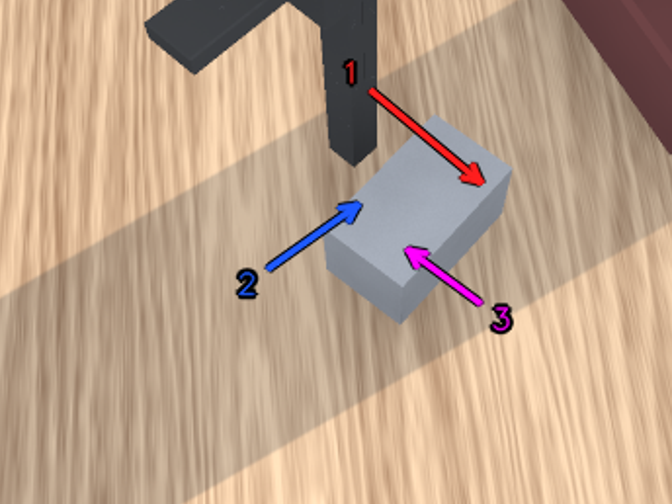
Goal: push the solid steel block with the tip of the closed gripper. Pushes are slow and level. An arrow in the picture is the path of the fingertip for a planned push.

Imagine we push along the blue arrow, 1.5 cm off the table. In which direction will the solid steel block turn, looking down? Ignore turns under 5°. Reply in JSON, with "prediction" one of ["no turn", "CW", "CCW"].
{"prediction": "no turn"}
